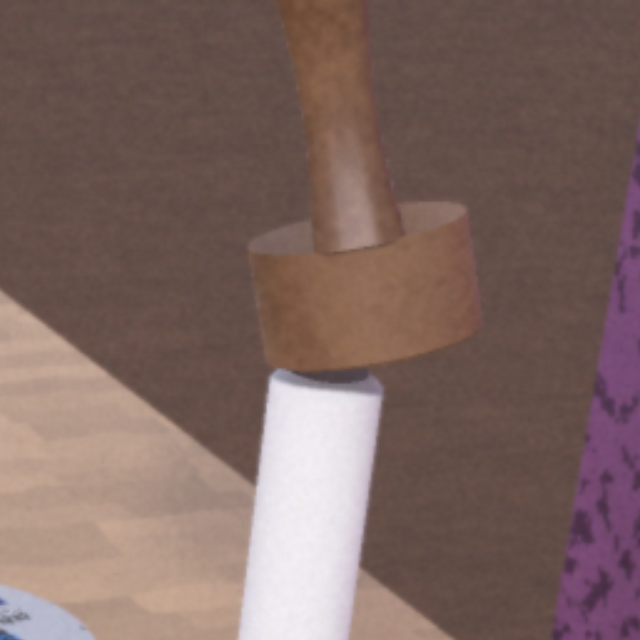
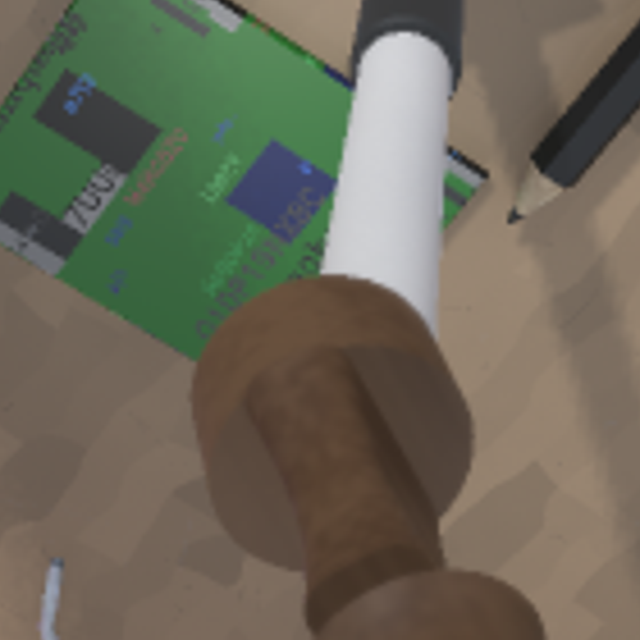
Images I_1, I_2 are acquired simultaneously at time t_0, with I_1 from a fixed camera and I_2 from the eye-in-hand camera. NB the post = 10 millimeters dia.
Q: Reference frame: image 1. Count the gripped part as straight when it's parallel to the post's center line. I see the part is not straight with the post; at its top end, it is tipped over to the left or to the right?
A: It is tipped to the left.

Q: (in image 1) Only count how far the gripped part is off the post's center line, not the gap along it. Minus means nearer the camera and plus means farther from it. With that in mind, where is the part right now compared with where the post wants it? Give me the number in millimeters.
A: -1 mm

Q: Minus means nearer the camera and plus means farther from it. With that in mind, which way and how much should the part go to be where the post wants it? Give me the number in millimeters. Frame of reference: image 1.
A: +1 mm

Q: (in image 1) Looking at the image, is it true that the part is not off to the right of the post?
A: No

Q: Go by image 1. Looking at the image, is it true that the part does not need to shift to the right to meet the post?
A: Yes

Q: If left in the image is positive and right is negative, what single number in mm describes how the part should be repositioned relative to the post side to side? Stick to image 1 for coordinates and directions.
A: +4 mm

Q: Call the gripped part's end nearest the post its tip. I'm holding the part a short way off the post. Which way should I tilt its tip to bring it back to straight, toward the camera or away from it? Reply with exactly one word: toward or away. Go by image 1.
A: away

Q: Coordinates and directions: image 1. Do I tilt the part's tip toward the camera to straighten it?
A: No.
